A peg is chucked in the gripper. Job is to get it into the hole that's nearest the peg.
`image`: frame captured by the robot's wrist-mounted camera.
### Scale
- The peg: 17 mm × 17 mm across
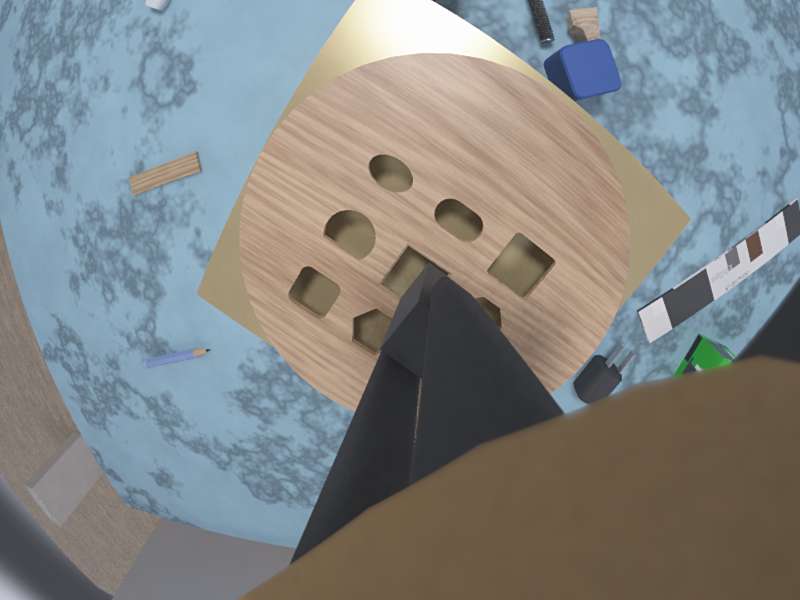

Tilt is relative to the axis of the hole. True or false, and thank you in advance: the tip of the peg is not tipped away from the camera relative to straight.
False
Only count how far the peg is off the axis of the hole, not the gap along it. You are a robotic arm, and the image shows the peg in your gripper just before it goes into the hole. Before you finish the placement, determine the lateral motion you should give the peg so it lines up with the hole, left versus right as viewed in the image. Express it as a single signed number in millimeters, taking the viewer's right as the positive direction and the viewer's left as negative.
-7.4 mm
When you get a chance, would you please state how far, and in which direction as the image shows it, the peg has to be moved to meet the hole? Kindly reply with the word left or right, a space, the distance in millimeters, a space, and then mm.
left 7.4 mm
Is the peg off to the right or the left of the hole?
It's off to the right.
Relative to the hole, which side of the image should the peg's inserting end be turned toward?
Left
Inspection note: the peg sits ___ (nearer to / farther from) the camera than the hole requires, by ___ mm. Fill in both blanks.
Farther from, 3.9 mm
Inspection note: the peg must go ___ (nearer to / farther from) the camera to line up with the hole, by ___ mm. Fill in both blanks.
Nearer to, 3.9 mm
